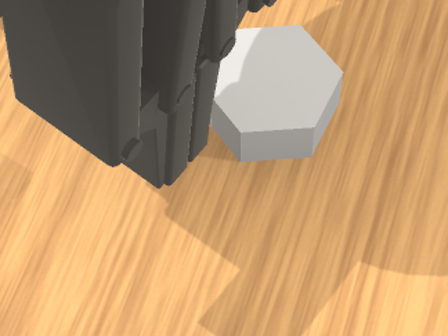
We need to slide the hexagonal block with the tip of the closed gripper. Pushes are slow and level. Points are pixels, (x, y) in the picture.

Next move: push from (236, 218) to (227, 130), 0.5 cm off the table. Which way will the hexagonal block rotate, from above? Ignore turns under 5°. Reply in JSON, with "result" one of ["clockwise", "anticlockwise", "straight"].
{"result": "clockwise"}
